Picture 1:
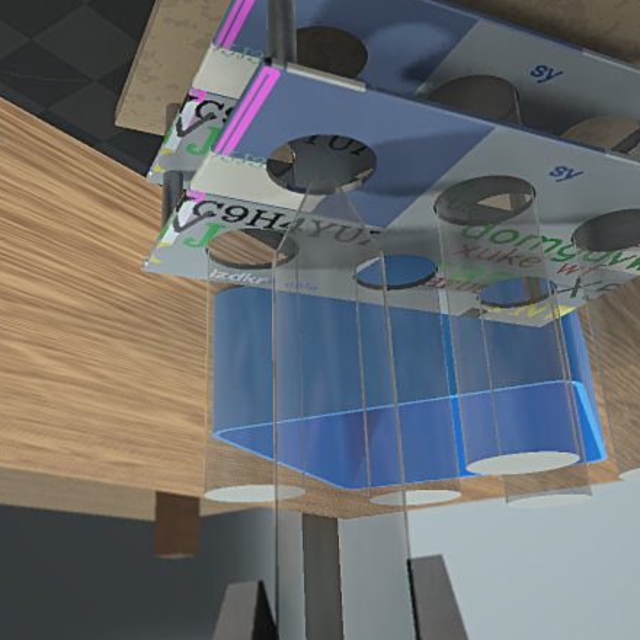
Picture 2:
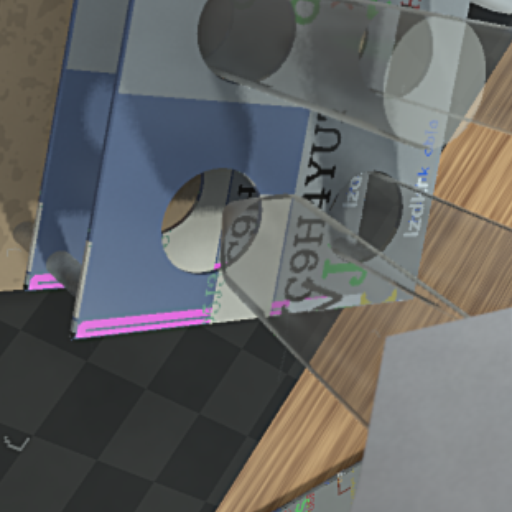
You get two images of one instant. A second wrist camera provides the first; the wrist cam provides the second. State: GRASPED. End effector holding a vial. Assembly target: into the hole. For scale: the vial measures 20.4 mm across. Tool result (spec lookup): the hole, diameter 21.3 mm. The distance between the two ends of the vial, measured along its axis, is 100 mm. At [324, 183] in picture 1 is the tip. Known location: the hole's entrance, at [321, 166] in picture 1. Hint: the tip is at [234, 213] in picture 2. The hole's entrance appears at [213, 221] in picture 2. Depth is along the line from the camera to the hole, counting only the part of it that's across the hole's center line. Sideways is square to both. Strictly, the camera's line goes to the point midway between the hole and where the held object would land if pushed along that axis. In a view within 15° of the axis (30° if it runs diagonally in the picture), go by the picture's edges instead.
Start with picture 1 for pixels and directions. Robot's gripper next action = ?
Swing the vial's back end 7 degrees further from the camera, pivoting on its tip. Shift the vial 3.9 mm nearer to the camera. Then slide it straight in.
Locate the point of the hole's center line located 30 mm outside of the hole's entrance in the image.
[329, 312]
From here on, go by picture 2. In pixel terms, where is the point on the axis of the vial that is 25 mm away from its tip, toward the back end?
[291, 262]
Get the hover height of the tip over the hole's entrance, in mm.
1.4
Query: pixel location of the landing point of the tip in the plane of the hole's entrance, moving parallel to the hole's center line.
[231, 211]
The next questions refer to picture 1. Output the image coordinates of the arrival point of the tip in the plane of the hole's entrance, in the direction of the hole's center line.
[323, 177]
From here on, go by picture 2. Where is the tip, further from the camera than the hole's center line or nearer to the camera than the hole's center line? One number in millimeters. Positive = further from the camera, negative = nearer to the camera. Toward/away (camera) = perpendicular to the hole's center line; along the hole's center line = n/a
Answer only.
2.1
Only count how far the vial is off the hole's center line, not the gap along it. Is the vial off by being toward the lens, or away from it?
Away from the lens, 2.1 mm.
